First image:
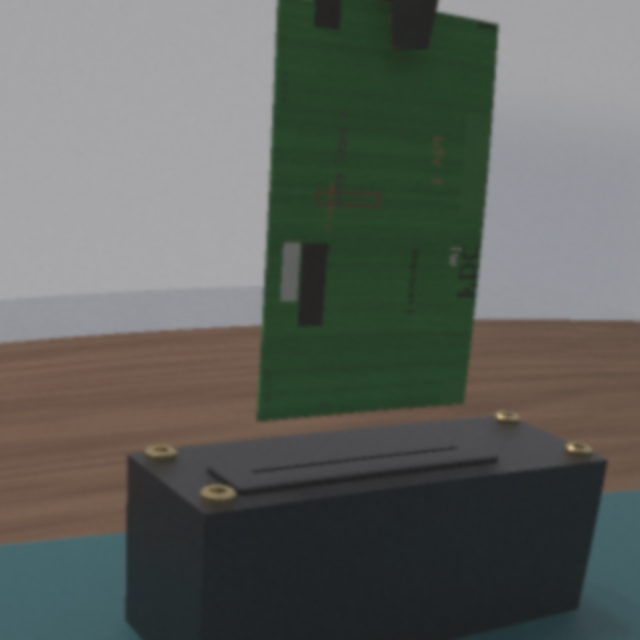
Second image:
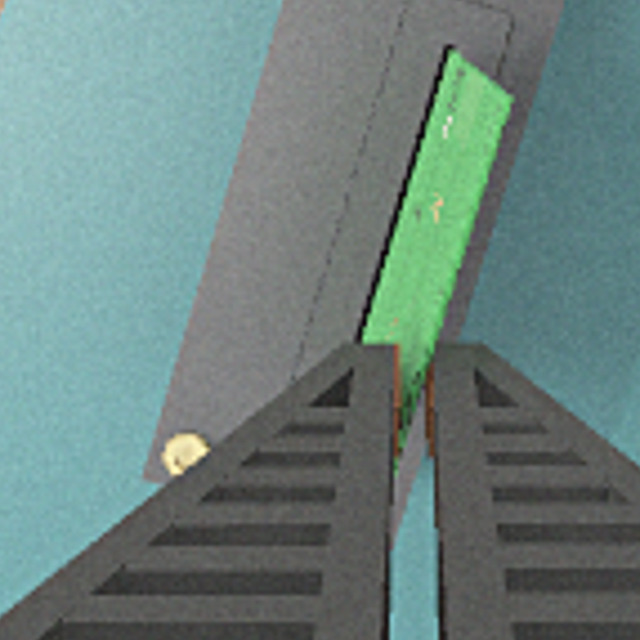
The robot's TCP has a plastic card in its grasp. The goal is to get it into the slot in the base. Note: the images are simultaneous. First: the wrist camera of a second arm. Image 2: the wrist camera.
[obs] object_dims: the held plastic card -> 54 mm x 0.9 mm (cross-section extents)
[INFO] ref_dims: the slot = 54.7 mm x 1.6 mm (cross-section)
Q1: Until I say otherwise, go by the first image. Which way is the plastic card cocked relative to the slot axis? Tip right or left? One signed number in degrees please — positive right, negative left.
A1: 0
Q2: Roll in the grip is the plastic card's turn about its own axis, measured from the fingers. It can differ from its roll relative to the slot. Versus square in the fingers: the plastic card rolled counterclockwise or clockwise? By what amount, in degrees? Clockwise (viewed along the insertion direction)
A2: 17° clockwise
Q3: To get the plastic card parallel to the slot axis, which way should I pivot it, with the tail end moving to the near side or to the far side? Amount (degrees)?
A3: 0°
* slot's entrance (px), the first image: (362, 458)
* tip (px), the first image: (366, 412)
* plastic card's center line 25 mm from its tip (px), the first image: (377, 296)
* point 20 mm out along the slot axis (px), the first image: (370, 369)
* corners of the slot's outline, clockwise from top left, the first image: (253, 470), (453, 447), (457, 449), (257, 472)
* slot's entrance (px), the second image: (393, 232)
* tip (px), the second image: (395, 243)
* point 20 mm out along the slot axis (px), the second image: (396, 255)
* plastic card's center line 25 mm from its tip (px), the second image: (399, 274)
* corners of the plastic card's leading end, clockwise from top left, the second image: (447, 60), (454, 62), (343, 422), (336, 421)
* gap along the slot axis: 11 mm
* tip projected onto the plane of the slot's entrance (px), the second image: (393, 232)
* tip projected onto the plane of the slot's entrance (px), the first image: (362, 458)
